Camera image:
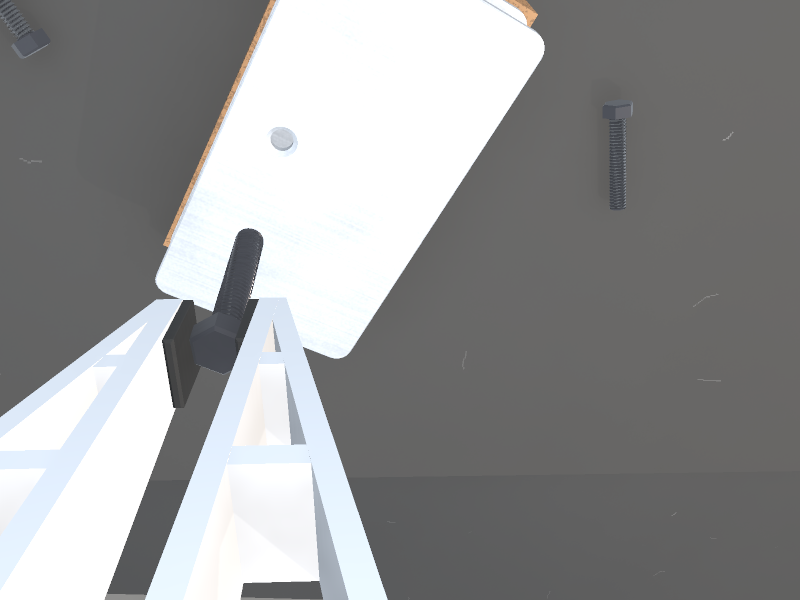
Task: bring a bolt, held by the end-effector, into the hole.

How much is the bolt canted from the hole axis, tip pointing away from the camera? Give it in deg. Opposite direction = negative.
-1

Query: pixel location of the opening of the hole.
[281, 142]

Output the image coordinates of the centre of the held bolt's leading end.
[250, 239]

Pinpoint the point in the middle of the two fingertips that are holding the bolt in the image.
[225, 330]

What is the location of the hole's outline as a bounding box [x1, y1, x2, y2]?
[269, 131, 293, 152]

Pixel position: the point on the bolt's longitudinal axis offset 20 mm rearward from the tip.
[235, 292]

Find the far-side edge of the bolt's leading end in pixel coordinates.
[247, 251]

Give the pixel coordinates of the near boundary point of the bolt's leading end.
[252, 228]

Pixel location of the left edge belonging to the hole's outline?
[270, 139]

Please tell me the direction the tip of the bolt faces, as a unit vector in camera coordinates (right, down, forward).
[-0.03, -0.57, 0.82]

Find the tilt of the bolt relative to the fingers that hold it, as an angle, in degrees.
8

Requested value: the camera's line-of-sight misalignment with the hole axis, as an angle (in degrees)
23

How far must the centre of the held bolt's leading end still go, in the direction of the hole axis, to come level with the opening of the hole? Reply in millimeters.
54 mm

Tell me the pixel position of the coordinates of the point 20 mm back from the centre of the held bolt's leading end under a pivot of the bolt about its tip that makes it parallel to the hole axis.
[238, 292]

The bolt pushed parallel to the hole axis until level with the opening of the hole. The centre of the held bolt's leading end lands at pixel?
[272, 139]
